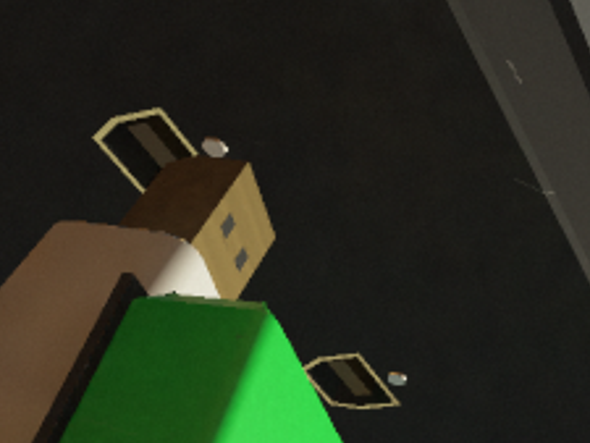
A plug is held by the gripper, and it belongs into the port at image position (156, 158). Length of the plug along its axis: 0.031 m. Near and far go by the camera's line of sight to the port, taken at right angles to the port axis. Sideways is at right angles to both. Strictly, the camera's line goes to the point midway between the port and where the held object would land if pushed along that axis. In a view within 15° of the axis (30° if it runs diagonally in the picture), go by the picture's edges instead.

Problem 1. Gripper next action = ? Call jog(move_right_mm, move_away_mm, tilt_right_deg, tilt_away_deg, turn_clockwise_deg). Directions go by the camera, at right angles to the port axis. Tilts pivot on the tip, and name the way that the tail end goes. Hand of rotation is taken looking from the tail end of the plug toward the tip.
jog(-5.8, 10.3, 3, 0, -19)
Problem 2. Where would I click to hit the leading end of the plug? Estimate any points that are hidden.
(221, 193)
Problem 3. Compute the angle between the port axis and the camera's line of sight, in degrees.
50 degrees
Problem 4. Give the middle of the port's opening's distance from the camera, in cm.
11.0 cm
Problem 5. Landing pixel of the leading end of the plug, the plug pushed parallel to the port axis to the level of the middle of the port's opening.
(258, 131)
